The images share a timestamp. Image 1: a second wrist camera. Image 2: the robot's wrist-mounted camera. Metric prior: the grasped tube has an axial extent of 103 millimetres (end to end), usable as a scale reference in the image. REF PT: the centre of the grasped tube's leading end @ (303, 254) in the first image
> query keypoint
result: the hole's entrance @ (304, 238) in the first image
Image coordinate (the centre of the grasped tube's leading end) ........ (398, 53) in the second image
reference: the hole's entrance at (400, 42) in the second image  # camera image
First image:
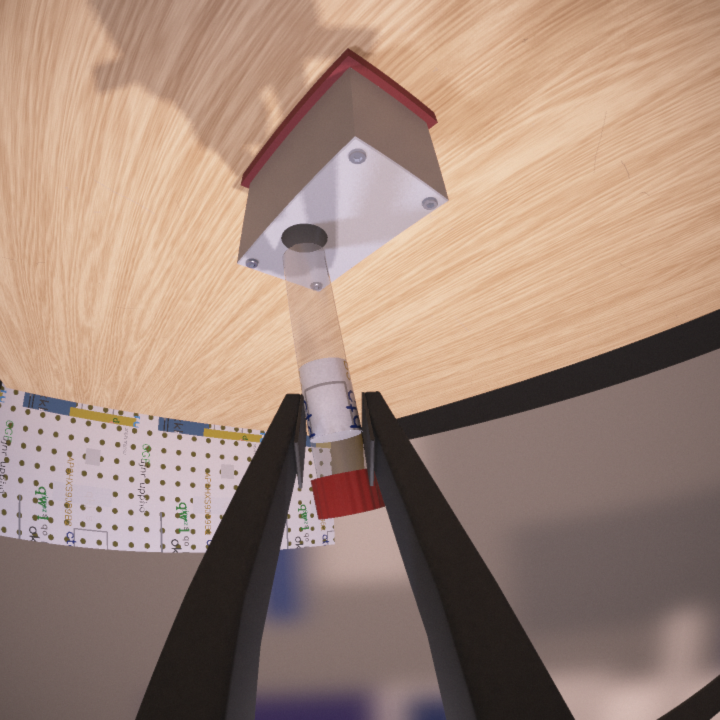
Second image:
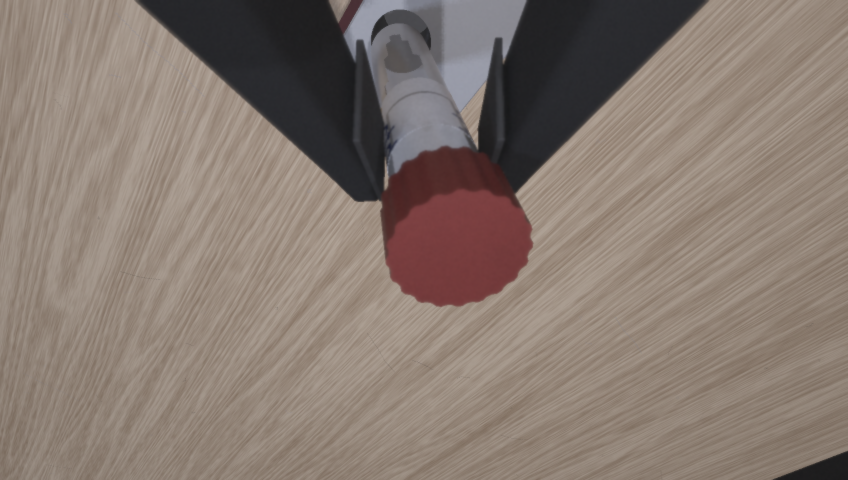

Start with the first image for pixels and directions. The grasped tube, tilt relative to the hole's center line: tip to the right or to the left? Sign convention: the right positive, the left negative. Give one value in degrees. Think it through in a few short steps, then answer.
Tip at (303, 254)
50 mm back along its center line: (322, 365)
If it were straight, that would be at (301, 367)
The difference has a component of 21.3 px to the right
At about 2.78 px/mm, that's 21.3 / 2.78 = 7.7 mm
Its back end leans asin(7.7 / 50) = 9° that way, so its tip points to the left
=> -9
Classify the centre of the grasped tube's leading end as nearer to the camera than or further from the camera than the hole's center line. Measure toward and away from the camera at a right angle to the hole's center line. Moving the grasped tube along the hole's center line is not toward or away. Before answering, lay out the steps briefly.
The first image: tip at (303, 254), hole at (304, 238)
The second image: tip at (398, 53), hole at (400, 42)
Let g be the gap along the axis, d the offset away from the first image's camera, and s the offset to the right in the first image
s ≈ -0.1 mm
In the first image it looks 6.8 mm out along the axis: 0.77 g + 0.63 d = 6.8
In the second image it looks 3.1 mm out along the axis: 0.27 g + 0.95 d - 0.18 s = 3.1
Solving: g = 8.0 mm, d = 1.0 mm
=> further
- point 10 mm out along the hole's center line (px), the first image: (303, 257)
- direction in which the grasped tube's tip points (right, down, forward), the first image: [-0.20, -0.92, 0.34]
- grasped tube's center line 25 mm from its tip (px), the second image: (406, 79)
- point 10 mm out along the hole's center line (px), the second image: (399, 51)
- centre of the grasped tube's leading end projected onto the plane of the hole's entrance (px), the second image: (400, 45)
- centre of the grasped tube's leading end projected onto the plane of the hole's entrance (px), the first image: (304, 240)
